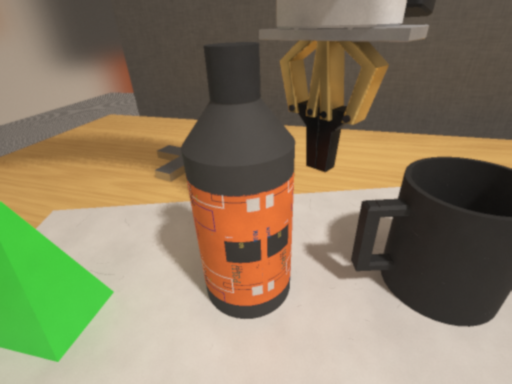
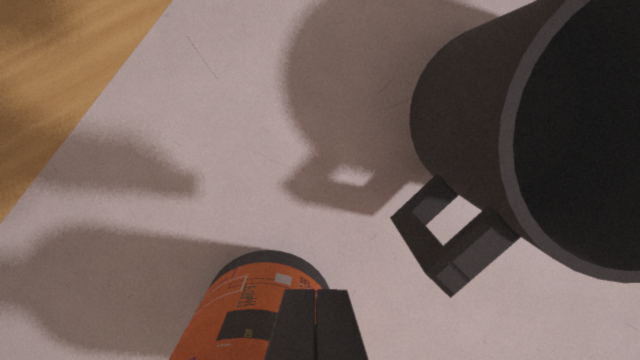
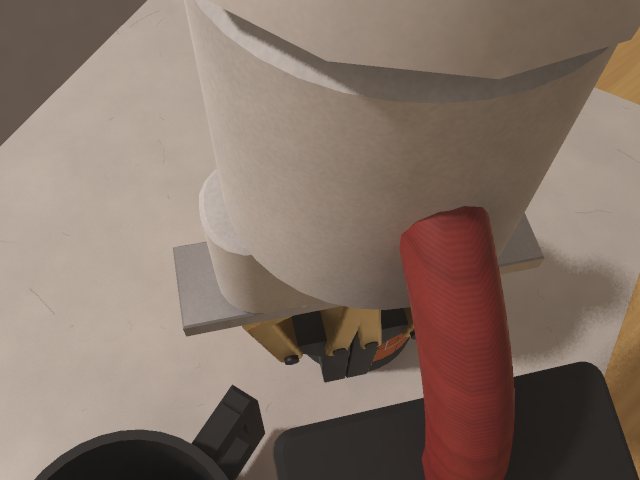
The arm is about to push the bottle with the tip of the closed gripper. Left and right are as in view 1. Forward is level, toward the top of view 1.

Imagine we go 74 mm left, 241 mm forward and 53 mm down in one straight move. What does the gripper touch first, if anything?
Nothing
